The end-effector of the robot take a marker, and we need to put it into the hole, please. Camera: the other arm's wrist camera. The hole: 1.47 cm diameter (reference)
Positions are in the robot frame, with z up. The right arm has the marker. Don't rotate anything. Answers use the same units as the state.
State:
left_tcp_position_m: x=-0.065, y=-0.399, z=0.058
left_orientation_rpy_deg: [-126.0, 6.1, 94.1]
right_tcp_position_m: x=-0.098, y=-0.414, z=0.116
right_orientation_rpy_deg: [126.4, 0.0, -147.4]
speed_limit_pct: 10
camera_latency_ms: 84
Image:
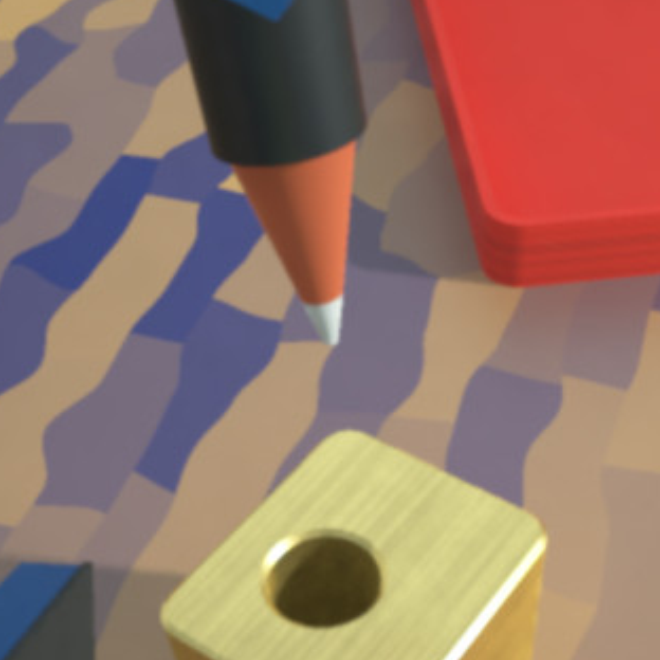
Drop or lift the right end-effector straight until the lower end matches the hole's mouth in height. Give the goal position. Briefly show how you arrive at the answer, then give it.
Now at x=-0.098, y=-0.414, z=0.116
Move by x=0.000, y=0.000, z=-0.038
x: -0.098 + 0.000 = -0.098
y: -0.414 + 0.000 = -0.414
z: 0.116 - 0.038 = 0.078
Answer: x=-0.098, y=-0.414, z=0.078
